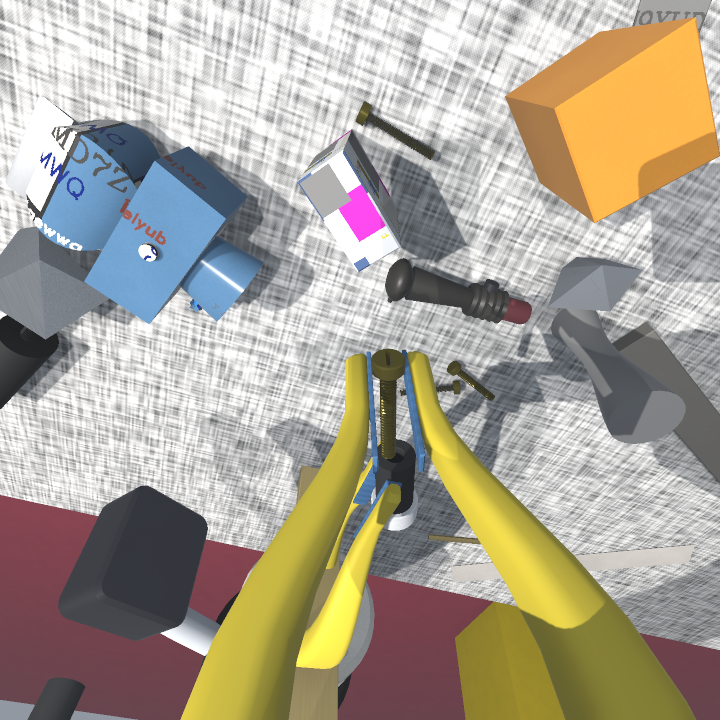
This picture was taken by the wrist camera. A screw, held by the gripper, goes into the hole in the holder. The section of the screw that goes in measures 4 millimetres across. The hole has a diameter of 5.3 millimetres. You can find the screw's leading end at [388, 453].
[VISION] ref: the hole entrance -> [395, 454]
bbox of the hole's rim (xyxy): [386, 447, 404, 462]
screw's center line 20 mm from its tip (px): [388, 398]
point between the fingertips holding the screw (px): [386, 358]
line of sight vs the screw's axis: 39.5 deg
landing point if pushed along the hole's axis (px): [388, 475]
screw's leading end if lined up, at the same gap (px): [395, 433]
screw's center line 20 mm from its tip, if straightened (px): [388, 398]
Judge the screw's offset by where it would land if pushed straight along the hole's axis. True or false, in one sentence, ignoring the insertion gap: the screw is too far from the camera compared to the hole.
False, it is not too far from the camera.
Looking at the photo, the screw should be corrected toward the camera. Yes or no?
No
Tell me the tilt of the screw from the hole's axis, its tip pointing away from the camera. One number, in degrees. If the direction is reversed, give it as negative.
0.0
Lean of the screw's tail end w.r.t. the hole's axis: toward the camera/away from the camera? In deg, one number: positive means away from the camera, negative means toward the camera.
0.0
